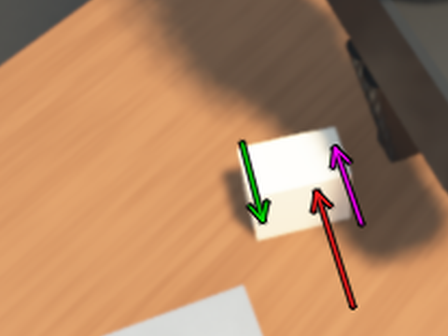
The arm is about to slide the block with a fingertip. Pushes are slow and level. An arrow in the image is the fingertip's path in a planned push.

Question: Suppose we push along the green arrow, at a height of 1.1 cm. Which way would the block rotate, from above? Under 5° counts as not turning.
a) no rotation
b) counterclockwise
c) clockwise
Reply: b
